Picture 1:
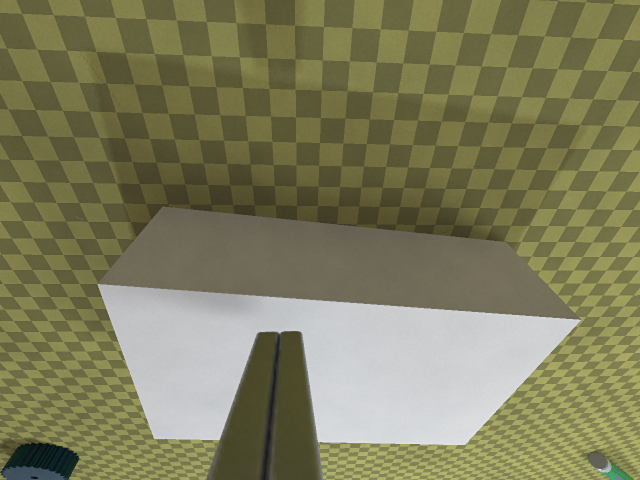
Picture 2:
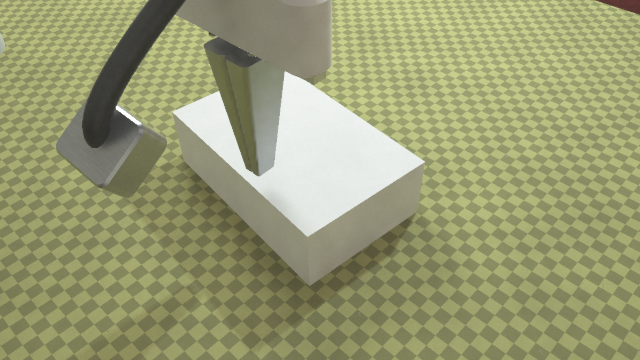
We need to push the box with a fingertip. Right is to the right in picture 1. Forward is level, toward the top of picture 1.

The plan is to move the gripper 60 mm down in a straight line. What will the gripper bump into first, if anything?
The box
